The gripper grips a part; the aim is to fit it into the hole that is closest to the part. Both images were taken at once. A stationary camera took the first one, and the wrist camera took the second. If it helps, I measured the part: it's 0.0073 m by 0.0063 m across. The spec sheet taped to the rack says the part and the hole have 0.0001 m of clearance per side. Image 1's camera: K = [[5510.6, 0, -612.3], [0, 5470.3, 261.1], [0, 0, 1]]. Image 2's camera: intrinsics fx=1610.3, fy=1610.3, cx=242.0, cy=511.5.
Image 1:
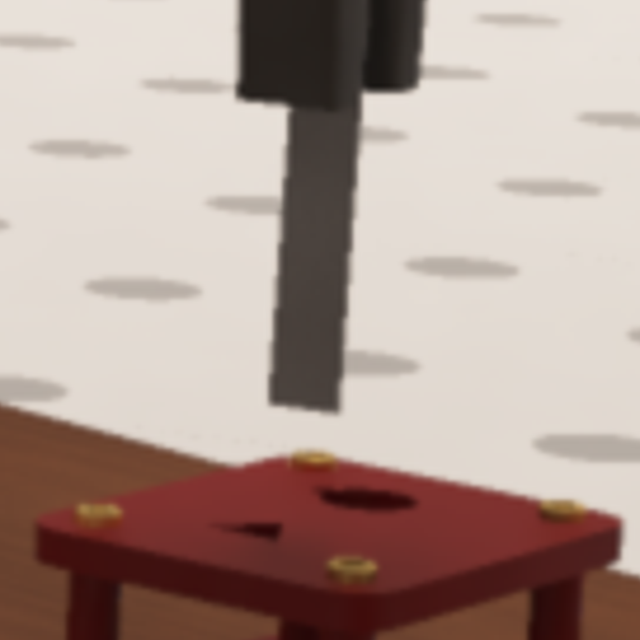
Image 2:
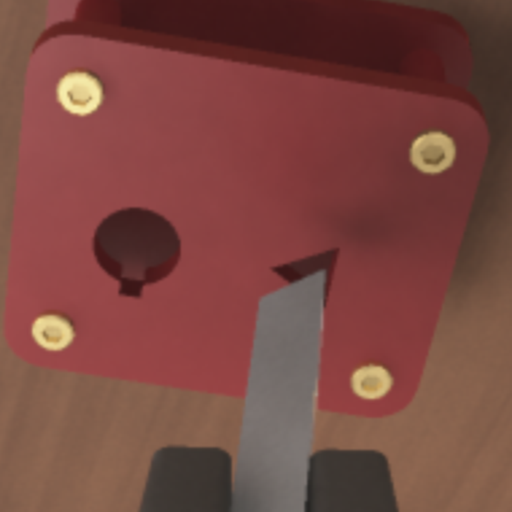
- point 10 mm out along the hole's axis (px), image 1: (262, 426)
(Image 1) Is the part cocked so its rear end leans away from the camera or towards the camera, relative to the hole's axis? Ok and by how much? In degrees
away, 3°
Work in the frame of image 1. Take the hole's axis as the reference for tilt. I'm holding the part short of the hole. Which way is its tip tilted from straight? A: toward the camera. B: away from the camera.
A
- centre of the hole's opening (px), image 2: (311, 275)
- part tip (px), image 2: (302, 300)
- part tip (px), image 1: (312, 407)
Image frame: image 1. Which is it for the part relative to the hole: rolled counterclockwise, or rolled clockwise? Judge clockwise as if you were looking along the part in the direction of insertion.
counterclockwise
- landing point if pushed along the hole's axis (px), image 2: (302, 237)
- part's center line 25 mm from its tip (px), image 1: (332, 141)
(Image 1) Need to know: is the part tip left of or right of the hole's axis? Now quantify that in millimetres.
right, 5 mm
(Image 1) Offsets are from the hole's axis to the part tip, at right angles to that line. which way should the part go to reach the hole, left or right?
left
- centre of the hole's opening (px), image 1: (256, 529)
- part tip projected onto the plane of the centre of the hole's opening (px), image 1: (305, 534)
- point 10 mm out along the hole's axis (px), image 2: (312, 326)
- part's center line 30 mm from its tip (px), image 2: (282, 491)
